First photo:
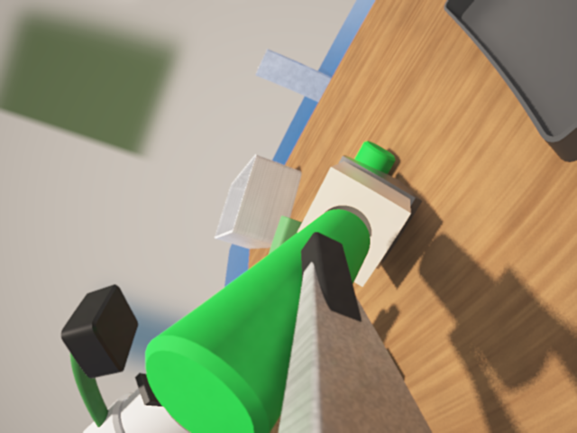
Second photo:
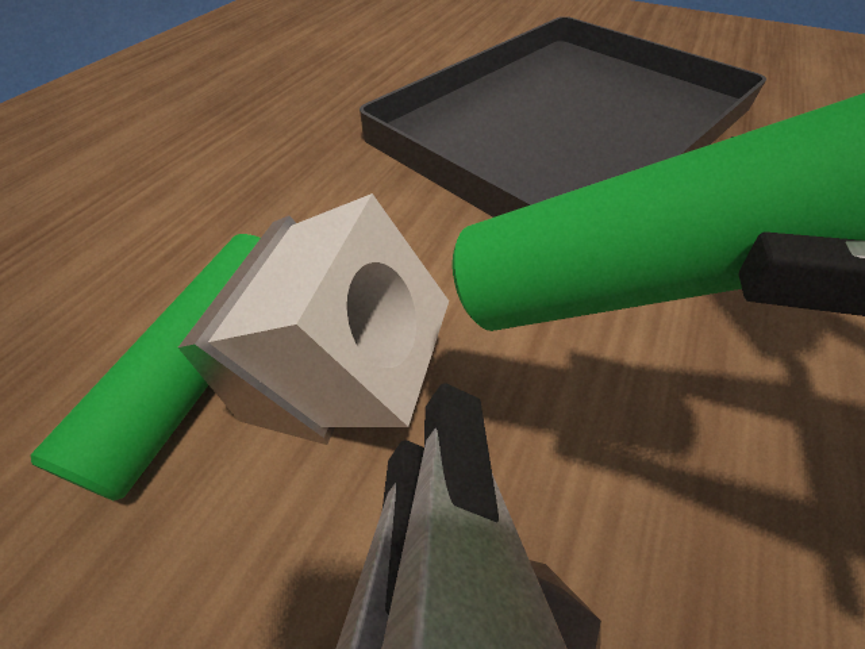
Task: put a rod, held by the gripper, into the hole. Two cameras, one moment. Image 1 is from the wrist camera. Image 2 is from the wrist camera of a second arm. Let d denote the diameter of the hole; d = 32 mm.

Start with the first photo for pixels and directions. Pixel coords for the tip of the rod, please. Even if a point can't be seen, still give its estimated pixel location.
(340, 238)
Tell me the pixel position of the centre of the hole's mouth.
(343, 232)
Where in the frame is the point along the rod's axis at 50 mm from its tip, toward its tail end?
(303, 283)
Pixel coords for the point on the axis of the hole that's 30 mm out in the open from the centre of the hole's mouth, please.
(331, 251)
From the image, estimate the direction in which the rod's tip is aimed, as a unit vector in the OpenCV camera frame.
[0.39, -0.23, 0.89]
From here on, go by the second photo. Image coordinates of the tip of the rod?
(477, 279)
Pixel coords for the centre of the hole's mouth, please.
(385, 314)
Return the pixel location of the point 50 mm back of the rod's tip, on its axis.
(684, 228)
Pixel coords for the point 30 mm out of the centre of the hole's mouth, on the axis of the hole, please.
(473, 298)
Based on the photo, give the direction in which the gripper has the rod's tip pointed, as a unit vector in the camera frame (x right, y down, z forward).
[-0.81, 0.16, 0.57]
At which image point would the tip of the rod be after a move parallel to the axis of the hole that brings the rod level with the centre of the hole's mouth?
(394, 297)
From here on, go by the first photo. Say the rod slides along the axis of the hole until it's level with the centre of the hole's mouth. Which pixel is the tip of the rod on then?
(351, 222)
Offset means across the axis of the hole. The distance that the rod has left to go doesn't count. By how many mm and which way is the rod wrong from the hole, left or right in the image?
3.9 mm right
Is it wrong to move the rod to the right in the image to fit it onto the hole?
Yes
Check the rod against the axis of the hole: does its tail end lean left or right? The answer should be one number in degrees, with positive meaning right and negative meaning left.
-2
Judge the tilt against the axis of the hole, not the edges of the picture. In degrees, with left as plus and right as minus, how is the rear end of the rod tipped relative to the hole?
+2°
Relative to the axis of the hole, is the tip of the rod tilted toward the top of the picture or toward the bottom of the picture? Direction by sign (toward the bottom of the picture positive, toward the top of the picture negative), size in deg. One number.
+1
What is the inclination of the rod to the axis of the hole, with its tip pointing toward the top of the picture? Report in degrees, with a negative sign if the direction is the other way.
-1
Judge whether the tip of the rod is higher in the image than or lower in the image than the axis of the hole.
higher
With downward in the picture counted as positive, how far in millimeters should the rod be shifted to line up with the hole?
+6.6 mm
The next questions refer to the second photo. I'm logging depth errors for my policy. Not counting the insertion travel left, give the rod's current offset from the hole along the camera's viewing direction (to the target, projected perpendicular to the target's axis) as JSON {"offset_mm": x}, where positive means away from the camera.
{"offset_mm": 6.1}
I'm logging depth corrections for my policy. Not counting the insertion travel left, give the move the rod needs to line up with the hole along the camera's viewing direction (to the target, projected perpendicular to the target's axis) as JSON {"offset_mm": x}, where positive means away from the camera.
{"offset_mm": -6.1}
